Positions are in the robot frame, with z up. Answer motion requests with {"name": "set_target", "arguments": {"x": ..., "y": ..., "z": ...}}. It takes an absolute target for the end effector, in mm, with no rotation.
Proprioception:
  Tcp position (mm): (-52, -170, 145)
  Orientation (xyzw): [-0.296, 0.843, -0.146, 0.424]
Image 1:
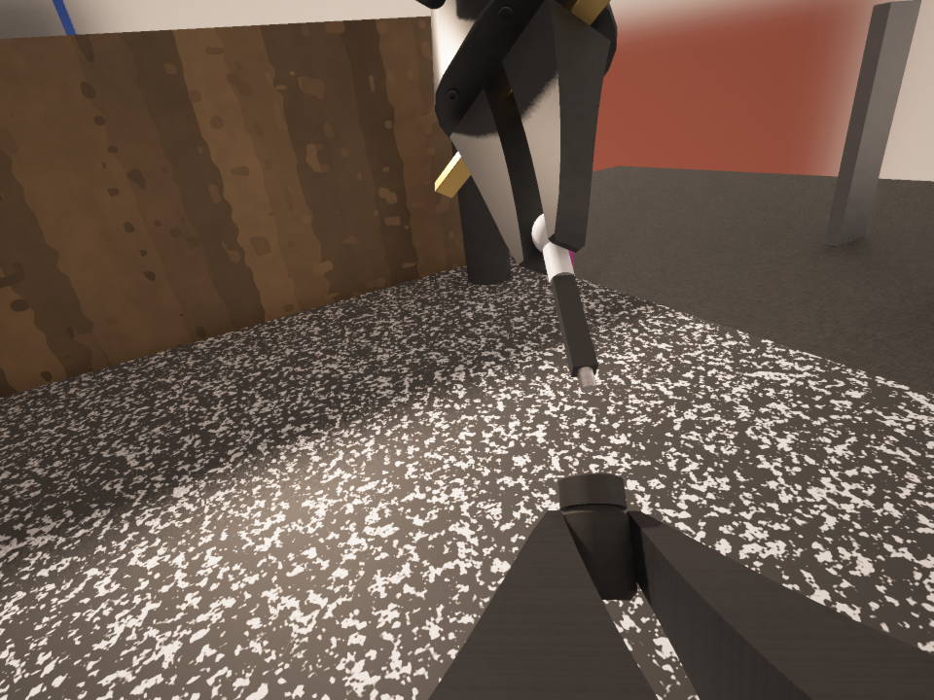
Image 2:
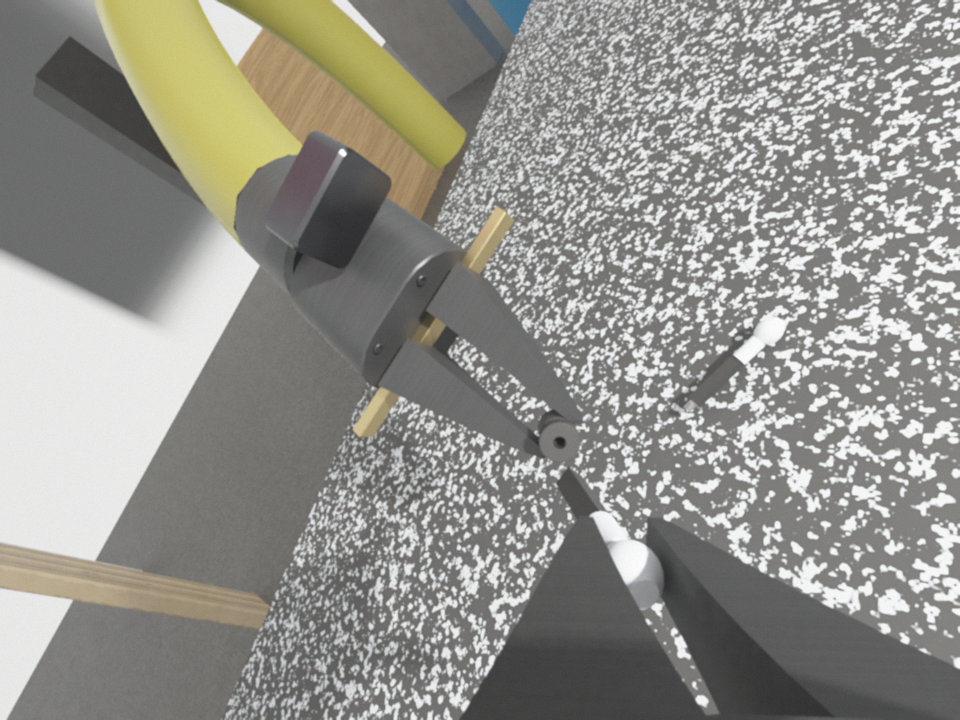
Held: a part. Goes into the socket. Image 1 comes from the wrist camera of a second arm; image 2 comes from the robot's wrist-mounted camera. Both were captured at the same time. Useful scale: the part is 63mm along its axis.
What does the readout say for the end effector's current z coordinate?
145
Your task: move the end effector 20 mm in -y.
{"name": "set_target", "arguments": {"x": -52, "y": -190, "z": 145}}
